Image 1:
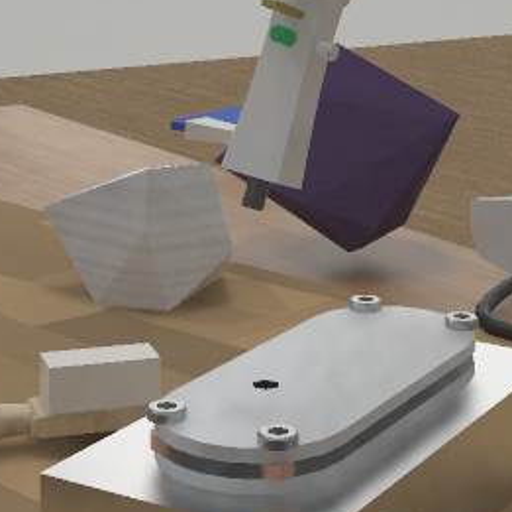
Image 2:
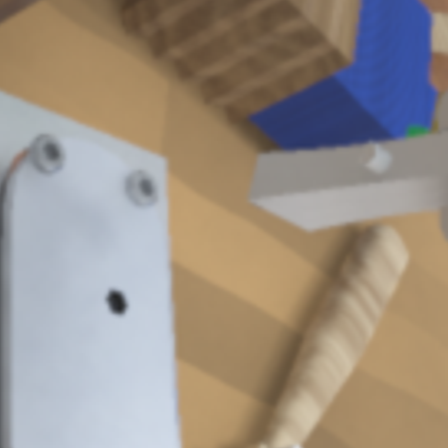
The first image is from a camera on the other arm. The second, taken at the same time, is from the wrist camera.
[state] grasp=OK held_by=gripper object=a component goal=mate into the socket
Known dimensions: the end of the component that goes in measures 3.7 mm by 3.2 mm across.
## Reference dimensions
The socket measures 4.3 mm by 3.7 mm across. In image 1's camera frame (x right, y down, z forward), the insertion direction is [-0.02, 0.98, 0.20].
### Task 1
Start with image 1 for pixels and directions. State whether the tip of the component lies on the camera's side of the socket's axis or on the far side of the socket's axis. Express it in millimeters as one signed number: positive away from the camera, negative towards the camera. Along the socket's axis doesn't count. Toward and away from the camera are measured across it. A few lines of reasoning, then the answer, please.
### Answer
Image 1: leading end at x=252, y=208, socket at x=265, y=384
Image 2: leading end at x=260, y=196, socket at x=117, y=302
Let g be the gap along the axis, d the offset away from image 1's camera, and s the offset to the right in image 1
s ≈ -2.5 mm
In image 1 it looks 26.1 mm out along the axis: 0.94 g + 0.34 d = 26.1
In image 2 it looks -5.7 mm across the axis (down is positive): 1.0 d + 0.03 s = -5.7
Solving: g = 29.8 mm, d = -5.6 mm
Answer: -5.6

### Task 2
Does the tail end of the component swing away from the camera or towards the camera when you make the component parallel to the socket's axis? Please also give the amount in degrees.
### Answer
11 degrees towards

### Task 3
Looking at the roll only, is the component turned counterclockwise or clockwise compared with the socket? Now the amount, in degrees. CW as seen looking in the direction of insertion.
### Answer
Can't tell exactly from this view: somewhere between 23 degrees clockwise and 9 degrees counterclockwise. I'd look again from closer, or from another side.

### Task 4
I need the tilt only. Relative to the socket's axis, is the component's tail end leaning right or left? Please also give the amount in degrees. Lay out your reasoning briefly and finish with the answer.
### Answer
Leading end at x=252, y=208
30 mm back along its center line: x=305, y=15
If it were straight, that would be at x=254, y=9
The difference has a component of 51.7 px right
At about 6.72 px/mm, that's 51.7 / 6.72 = 7.7 mm
Its tail end leans asin(7.7 / 30) = 15° that way, so its leading end points left
Answer: 15 degrees right
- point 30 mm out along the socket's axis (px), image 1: x=268, y=198
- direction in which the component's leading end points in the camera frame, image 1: [-0.27, 0.96, 0.00]
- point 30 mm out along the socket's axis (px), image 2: x=269, y=239
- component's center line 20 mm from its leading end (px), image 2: x=371, y=181
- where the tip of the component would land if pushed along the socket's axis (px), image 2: x=112, y=263
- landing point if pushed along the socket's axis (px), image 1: x=249, y=397

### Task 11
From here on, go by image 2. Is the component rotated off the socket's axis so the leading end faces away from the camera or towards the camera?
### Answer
away

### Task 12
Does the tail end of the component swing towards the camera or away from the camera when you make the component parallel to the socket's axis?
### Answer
away
